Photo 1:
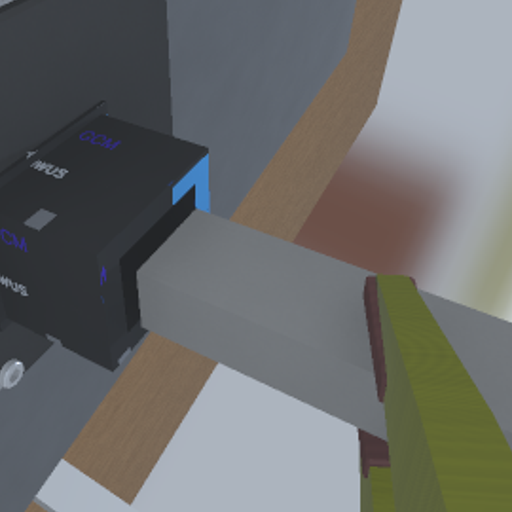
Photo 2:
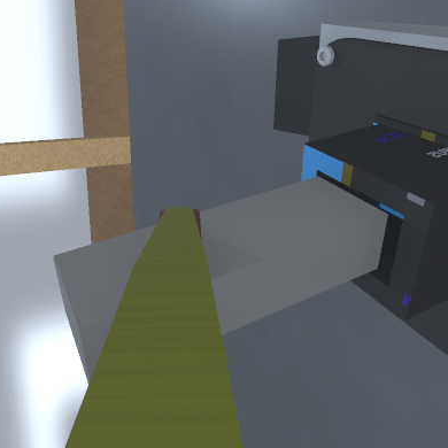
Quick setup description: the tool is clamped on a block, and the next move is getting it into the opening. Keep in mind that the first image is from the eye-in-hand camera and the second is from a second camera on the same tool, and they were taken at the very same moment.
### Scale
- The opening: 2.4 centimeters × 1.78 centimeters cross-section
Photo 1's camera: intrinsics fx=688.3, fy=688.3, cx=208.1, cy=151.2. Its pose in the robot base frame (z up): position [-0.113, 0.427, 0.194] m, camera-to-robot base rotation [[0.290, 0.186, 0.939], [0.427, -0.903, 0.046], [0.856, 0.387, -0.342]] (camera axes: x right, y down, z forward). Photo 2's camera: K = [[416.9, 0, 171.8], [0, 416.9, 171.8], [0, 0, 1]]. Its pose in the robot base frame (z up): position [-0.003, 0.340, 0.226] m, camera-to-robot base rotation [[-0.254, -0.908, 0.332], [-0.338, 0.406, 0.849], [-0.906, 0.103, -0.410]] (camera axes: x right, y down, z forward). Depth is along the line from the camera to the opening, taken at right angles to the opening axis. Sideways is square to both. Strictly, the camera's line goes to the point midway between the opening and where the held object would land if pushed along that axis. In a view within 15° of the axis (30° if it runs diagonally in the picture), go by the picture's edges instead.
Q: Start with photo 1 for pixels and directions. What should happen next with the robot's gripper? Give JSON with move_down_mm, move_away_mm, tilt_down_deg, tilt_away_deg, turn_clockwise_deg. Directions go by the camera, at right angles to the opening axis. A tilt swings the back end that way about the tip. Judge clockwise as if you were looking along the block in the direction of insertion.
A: {"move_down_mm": -1.1, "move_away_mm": -1.3, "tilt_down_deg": 0, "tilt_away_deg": 0, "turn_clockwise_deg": 0}
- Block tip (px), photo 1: [168, 265]
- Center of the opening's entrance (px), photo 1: [162, 256]
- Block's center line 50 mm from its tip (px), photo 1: [441, 378]
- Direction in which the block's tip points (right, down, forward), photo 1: [-0.86, -0.28, 0.42]
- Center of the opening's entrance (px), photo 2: [350, 224]
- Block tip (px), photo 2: [347, 219]
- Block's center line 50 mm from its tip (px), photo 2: [138, 294]
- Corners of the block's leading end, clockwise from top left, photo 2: [318, 175], [389, 213], [378, 268], [313, 223]
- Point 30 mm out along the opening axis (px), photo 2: [238, 265]
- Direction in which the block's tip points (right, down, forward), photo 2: [0.91, -0.23, 0.35]
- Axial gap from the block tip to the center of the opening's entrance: 1 mm
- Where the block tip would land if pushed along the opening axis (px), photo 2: [351, 217]
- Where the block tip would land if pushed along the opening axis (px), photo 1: [162, 263]
